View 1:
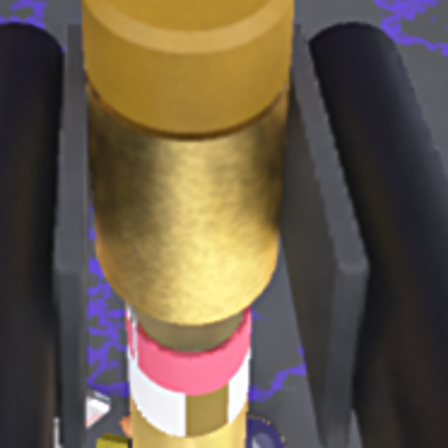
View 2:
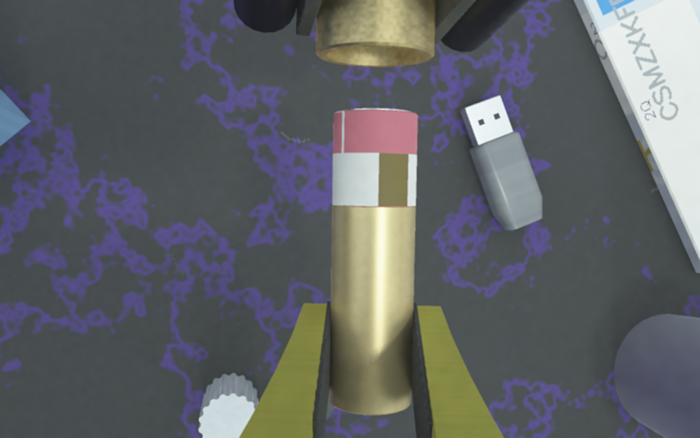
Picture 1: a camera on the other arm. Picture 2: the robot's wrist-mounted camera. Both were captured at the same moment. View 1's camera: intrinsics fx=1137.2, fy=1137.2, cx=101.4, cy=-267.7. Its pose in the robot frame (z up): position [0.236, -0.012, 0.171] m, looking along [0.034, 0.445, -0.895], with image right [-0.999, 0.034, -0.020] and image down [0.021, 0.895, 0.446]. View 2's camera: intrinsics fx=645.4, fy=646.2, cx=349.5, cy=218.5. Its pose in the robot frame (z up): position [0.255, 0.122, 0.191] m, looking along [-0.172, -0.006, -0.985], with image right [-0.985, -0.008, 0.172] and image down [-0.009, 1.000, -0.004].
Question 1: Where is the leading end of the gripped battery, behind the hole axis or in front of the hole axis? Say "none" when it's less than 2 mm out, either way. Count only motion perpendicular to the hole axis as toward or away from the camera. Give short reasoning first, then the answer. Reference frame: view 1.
View 1: tip at (188, 296), hole at (185, 240)
View 2: tip at (375, 112), hole at (374, 56)
Let g be the gap along the axis, d the offset away from view 1's camera, and s the offset to the right in view 1
s ≈ 0.3 mm
In view 1 it looks 5.9 mm out along the axis: 0.59 g - 0.81 d = 5.9
In view 2 it looks 9.2 mm out along the axis: 0.98 g + 0.19 d + 0.03 s = 9.2
Solving: g = 9.5 mm, d = -0.4 mm
So: none
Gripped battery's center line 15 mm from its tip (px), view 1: (188, 372)
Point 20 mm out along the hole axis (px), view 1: (185, 347)
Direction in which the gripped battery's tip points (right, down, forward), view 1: [-0.04, -0.86, -0.50]
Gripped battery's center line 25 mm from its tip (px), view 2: (372, 259)
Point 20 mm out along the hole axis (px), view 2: (372, 175)
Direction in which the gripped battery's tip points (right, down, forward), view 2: [0.02, -1.00, -0.06]
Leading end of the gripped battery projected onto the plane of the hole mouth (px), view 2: (376, 56)
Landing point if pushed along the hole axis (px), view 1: (188, 243)
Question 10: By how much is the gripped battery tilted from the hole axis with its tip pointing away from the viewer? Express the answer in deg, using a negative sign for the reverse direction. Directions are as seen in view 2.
0
